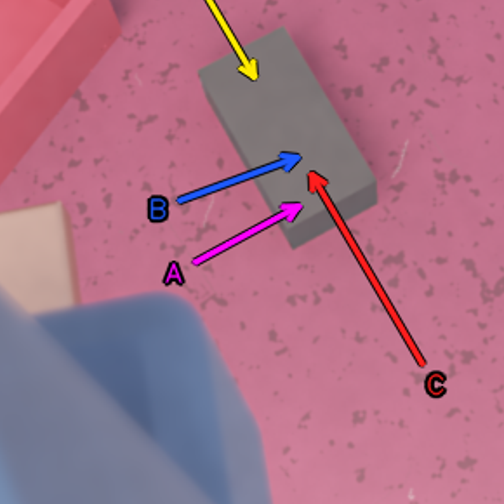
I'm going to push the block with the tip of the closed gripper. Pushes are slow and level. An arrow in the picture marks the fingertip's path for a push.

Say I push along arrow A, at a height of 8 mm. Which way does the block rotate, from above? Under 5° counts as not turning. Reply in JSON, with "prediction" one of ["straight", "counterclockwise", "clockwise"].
{"prediction": "counterclockwise"}
